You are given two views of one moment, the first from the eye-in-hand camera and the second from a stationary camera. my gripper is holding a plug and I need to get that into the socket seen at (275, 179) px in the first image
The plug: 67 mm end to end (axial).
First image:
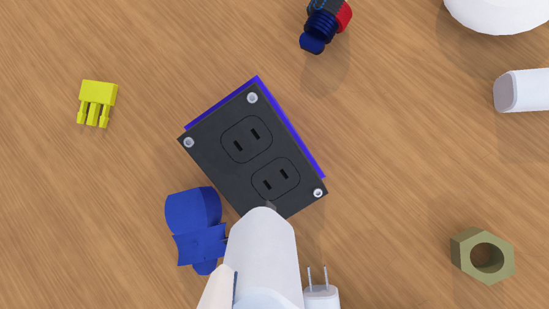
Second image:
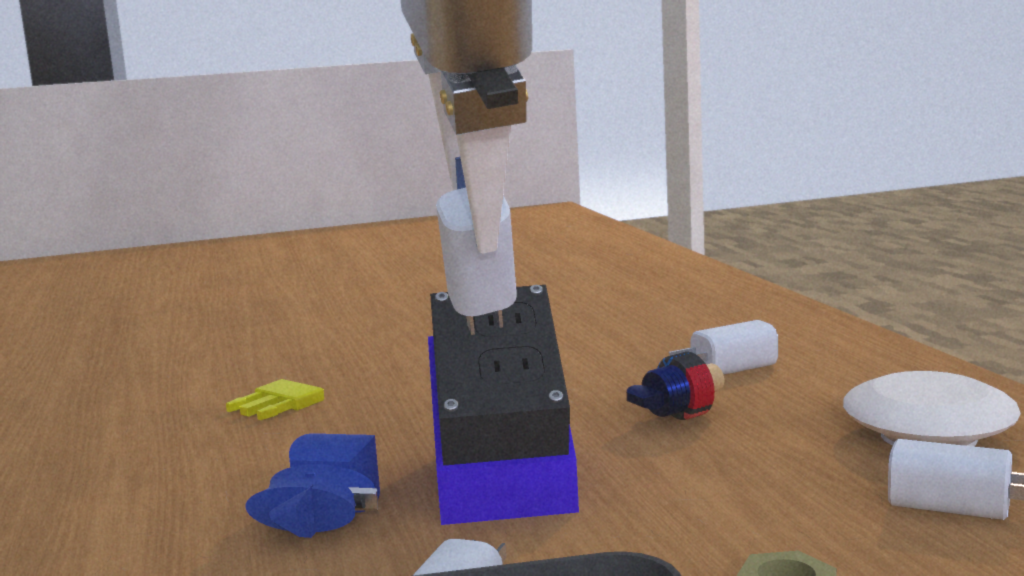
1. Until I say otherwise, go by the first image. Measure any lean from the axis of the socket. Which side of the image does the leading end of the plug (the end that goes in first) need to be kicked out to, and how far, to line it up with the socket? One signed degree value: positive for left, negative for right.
2°
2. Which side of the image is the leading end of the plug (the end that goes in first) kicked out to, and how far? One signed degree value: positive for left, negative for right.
-2°
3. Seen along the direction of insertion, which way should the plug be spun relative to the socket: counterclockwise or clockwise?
It should be spun clockwise.
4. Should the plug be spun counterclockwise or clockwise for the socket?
Clockwise
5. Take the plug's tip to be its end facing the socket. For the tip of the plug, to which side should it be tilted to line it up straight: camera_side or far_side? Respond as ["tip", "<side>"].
["tip", "far_side"]
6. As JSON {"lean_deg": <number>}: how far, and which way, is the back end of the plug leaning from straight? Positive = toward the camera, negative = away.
{"lean_deg": -3}
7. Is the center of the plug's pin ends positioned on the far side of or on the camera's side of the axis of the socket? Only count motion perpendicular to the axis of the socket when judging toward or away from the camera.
far side
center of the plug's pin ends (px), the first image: [262, 211]
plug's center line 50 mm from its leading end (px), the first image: [259, 284]
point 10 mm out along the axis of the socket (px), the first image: [276, 186]
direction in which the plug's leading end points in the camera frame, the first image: [-0.02, -0.35, 0.94]
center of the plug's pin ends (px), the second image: [485, 326]
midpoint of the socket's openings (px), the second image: [511, 364]
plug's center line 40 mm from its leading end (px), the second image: [478, 256]
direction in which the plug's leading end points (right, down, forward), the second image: [0.06, 0.74, 0.67]
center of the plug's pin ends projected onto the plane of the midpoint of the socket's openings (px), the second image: [487, 369]
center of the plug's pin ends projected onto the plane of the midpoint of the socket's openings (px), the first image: [262, 190]
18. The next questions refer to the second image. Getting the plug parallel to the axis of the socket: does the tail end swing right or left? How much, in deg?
right, 3 degrees
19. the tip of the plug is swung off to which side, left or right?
right
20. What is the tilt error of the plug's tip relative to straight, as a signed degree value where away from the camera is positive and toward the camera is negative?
+2°
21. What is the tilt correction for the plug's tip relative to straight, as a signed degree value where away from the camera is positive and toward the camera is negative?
-2°
